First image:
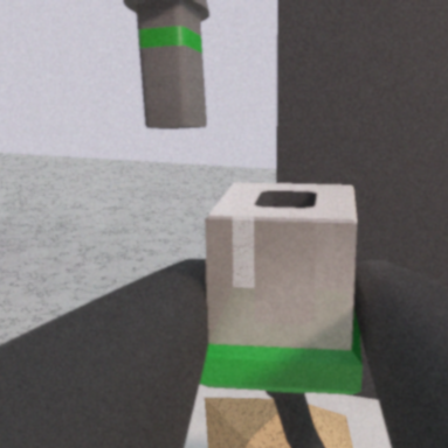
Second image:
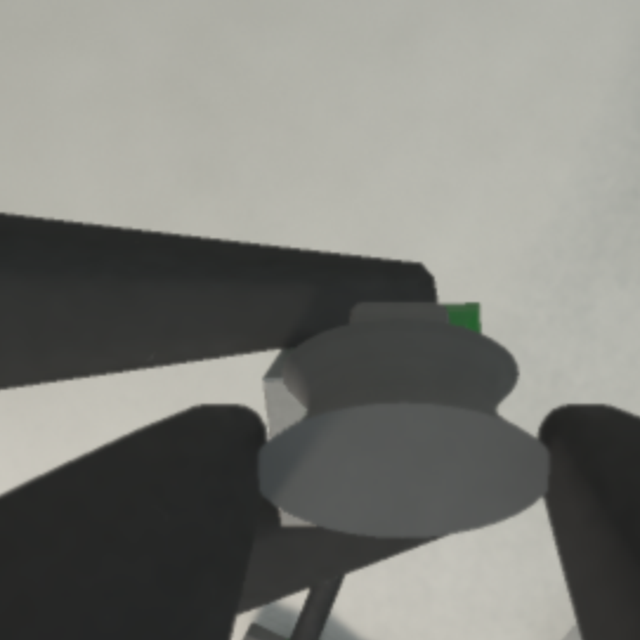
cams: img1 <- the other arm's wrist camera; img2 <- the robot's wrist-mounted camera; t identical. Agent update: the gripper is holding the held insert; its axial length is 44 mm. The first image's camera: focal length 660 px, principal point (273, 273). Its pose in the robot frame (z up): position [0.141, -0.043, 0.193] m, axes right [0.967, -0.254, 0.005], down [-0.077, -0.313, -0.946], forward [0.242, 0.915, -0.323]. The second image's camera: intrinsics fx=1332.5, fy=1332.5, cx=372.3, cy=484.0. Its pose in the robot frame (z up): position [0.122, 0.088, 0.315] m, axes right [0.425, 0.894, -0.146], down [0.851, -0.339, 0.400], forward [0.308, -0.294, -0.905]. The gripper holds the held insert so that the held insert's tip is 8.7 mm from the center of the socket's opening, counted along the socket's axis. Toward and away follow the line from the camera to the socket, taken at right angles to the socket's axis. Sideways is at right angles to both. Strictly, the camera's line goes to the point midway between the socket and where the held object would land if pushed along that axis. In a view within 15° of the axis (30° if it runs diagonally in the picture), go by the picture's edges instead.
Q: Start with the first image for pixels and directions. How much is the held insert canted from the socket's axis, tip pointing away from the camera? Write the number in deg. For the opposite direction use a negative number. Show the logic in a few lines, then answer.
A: If it were straight, the held insert would be seen about 84° from end-on
It's seen about 92° from end-on
Its back end leans 92 - 84 = 8° farther from the camera, so its tip points closer to the camera
So: -8
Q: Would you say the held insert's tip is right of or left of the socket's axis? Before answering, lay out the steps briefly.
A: Tip at (177, 127), socket at (286, 198)
Gap along the axis ≈ 8.7 mm
Pushed straight in, it lands at (179, 186)
Its miss has a component of 106.7 px left
Scale that way ≈ 6.93 px/mm
Offset = 106.7 / 6.93 = 15.4 mm
So: left
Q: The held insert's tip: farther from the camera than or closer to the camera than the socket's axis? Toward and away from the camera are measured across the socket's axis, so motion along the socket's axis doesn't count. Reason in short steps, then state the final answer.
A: The first image: tip at (177, 127), socket at (286, 198)
The second image: tip at (399, 334), socket at (363, 452)
Let g be the gap along the axis, d the offset away from the first image's camera, and s the offset to the right in the first image
s ≈ -15.4 mm
In the first image it looks 10.2 mm out along the axis: 0.98 g + 0.21 d + 0.02 s = 10.2
In the second image it looks -1.1 mm across the axis (right is positive): 0.82 d + 0.57 s = -1.1
Solving: g = 8.7 mm, d = 9.4 mm
So: farther
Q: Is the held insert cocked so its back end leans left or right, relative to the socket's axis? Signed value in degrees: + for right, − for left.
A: -2
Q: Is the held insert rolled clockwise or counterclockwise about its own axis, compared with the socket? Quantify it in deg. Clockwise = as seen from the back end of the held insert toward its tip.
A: clockwise, 5°
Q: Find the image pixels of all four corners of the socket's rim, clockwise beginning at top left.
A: (261, 189), (318, 191), (315, 209), (251, 207)
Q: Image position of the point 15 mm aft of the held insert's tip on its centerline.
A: (169, 20)
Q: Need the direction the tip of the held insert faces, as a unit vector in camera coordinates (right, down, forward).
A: [0.05, 0.98, 0.18]
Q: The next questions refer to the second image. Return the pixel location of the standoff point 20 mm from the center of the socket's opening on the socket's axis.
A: (334, 525)
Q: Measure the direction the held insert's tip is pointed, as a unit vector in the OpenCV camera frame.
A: [0.01, -0.33, 0.94]
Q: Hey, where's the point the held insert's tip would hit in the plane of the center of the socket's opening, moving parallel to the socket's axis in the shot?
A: (409, 310)
